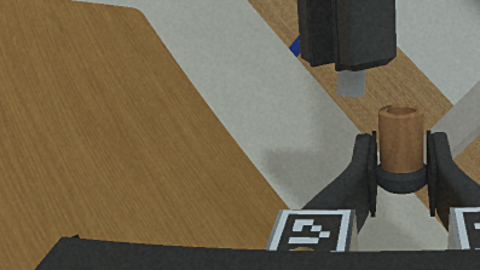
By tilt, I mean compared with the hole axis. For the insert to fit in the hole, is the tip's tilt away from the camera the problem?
No

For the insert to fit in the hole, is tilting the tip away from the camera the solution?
Yes

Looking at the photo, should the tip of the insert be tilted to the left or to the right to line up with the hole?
To the right.

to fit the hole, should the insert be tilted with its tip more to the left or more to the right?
right

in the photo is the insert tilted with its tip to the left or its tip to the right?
left

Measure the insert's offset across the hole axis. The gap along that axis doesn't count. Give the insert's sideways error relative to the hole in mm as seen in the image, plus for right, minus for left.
-13.9 mm

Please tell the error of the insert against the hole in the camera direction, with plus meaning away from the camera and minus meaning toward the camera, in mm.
-7.8 mm

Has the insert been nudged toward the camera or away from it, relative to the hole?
Toward it
